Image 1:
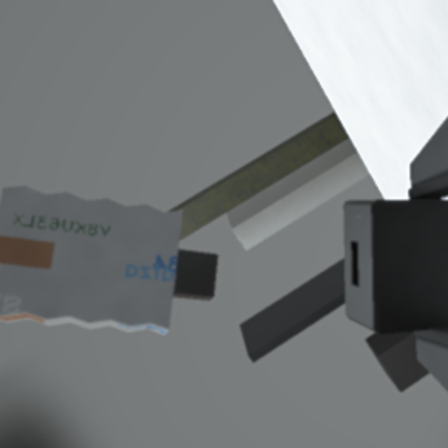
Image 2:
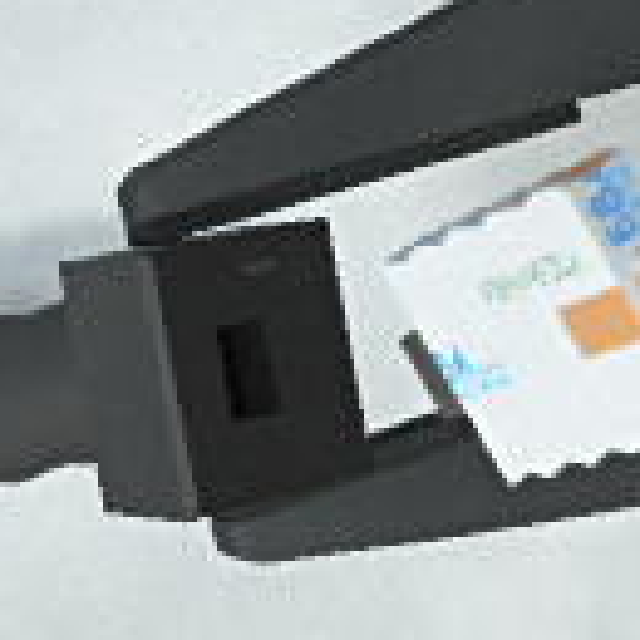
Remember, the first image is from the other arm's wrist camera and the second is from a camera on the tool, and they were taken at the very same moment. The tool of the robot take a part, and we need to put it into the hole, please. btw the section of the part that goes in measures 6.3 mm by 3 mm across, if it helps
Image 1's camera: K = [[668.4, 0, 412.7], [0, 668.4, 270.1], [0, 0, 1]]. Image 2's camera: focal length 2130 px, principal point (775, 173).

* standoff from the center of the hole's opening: 21.8 mm

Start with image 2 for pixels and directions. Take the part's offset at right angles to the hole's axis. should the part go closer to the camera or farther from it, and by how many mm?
closer to the camera, 3.2 mm

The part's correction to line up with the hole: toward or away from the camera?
Toward

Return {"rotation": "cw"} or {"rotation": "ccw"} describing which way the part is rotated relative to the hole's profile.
{"rotation": "ccw"}

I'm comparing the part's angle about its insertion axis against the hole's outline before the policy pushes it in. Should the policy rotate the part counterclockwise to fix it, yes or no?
No.
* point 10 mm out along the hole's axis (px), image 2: (311, 369)
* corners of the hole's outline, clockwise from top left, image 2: (215, 328), (263, 317), (280, 411), (233, 423)

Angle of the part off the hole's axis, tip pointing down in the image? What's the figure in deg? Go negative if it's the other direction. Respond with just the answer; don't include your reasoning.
10

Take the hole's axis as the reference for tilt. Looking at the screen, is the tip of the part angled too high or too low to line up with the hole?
Too low
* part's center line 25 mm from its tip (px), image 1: (12, 254)
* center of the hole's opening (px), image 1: (354, 263)
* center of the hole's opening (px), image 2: (248, 370)
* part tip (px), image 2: (436, 369)
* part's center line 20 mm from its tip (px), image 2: (597, 309)
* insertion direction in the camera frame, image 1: [0.92, -0.05, 0.38]
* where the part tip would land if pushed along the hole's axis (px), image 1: (361, 270)
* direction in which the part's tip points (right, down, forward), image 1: [0.91, 0.12, 0.40]
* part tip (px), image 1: (214, 277)
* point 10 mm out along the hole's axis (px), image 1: (292, 266)
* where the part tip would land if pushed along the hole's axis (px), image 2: (287, 371)

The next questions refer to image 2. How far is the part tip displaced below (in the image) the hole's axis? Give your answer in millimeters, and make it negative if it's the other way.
0.1

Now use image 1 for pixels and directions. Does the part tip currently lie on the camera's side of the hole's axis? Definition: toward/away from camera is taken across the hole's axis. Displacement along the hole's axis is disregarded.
yes

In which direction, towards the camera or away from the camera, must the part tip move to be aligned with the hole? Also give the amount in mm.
away, 3.0 mm
